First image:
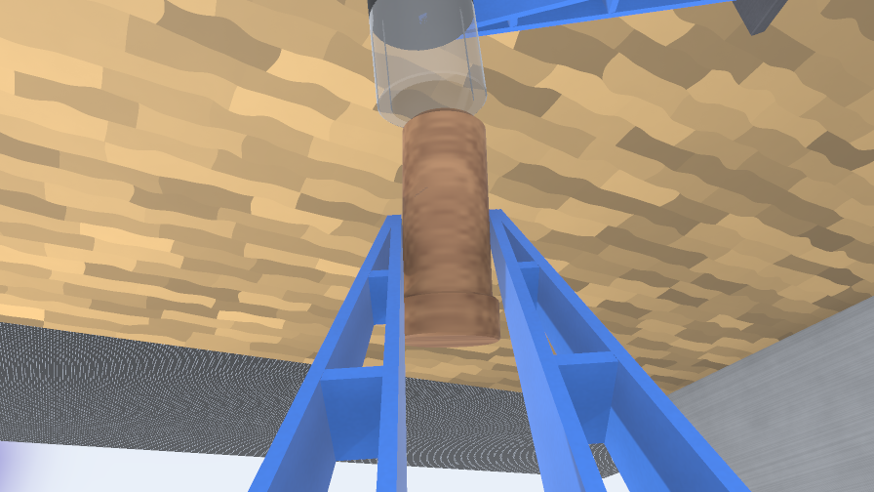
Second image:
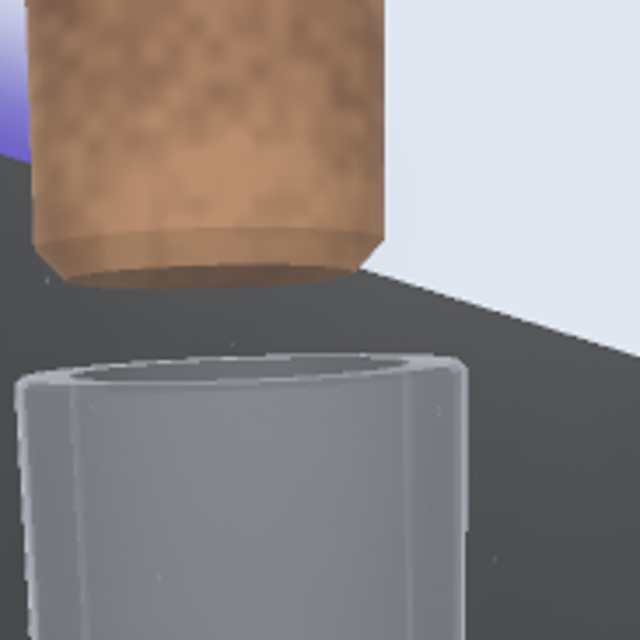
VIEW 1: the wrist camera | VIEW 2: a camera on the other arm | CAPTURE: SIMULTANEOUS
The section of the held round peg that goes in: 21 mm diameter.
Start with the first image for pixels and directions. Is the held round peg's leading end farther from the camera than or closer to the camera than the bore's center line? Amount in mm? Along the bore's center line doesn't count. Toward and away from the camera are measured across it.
Farther, 2 mm
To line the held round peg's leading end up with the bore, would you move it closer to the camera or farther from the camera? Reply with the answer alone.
Closer
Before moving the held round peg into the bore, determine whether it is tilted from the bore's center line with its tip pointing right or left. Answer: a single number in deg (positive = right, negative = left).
5
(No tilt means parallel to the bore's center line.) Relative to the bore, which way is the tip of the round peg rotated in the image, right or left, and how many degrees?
Right, 5 degrees
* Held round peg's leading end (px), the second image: [209, 277]
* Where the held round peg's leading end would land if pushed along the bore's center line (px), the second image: [212, 371]
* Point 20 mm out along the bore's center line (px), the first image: [441, 176]
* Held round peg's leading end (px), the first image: [443, 125]
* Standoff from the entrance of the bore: 6 mm
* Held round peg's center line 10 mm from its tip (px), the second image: [206, 101]
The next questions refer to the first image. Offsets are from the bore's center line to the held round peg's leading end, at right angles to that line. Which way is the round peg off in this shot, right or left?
It's off to the right.
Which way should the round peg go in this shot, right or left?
It should go left.
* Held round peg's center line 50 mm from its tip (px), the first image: [447, 321]
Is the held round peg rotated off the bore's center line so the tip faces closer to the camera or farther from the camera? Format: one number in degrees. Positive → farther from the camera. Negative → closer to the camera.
1
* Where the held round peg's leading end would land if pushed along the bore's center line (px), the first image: [441, 106]
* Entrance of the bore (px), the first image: [432, 103]
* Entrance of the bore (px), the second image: [239, 368]
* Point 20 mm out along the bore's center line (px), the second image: [229, 19]
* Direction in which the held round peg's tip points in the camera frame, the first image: [-0.01, -0.96, 0.27]
